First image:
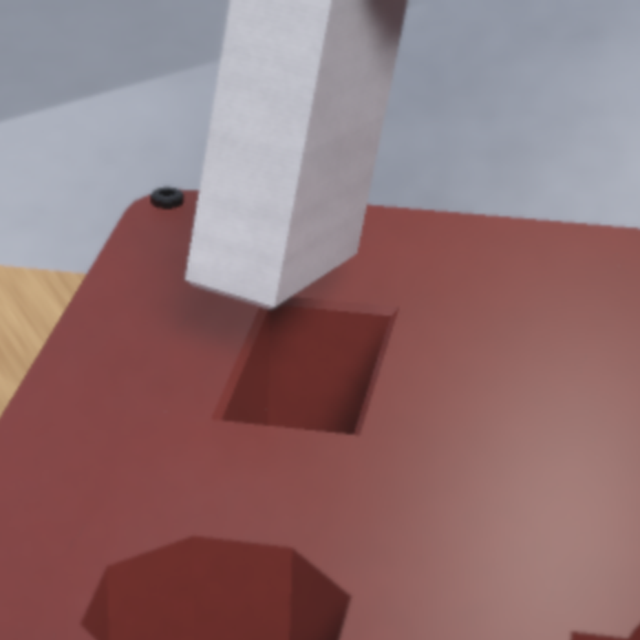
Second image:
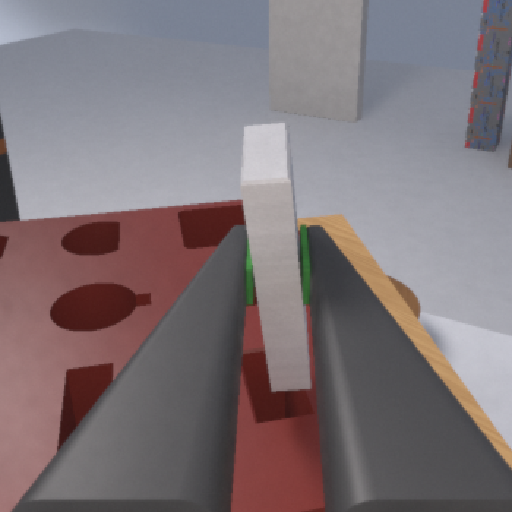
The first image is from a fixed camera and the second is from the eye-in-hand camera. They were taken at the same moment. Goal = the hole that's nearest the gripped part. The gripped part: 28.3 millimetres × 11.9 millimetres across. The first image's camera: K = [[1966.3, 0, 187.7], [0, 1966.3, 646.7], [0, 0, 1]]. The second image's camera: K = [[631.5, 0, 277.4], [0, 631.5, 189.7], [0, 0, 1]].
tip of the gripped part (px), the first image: (273, 271)
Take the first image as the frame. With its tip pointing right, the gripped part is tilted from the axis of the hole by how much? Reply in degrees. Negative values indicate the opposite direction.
-9
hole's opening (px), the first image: (309, 360)
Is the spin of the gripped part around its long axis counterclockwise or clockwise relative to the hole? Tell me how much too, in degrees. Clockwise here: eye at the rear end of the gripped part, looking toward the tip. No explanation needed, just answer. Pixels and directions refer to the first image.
clockwise, 13 degrees
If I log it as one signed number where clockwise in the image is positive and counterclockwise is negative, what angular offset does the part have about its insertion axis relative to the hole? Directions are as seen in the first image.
13°
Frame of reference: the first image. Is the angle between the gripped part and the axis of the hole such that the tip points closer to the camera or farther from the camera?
closer
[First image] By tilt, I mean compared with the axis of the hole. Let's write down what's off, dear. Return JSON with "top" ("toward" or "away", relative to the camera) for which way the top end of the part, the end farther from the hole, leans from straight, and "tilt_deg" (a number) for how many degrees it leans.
{"top": "away", "tilt_deg": 8}
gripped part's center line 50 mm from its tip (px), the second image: (275, 232)
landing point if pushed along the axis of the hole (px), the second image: (290, 381)
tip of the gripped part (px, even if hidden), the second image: (290, 354)
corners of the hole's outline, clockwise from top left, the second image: (239, 352), (285, 345), (310, 412), (257, 421)
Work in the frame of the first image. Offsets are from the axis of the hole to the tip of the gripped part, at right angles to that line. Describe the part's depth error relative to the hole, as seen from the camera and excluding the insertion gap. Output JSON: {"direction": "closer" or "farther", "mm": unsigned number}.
{"direction": "farther", "mm": 2.9}
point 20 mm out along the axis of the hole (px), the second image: (272, 330)
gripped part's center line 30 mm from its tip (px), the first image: (317, 32)
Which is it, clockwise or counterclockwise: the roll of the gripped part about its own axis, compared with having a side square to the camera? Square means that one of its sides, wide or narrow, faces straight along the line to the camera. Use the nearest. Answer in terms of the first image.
clockwise
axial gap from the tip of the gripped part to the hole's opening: 11.0 mm
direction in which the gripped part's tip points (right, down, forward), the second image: [0.09, 0.82, 0.56]
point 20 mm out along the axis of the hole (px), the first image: (314, 215)
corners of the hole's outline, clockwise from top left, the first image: (270, 297), (391, 309), (353, 431), (219, 416)
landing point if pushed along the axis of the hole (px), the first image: (271, 349)
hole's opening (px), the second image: (272, 380)
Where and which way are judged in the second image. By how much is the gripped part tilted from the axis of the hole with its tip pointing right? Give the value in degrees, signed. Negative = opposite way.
5
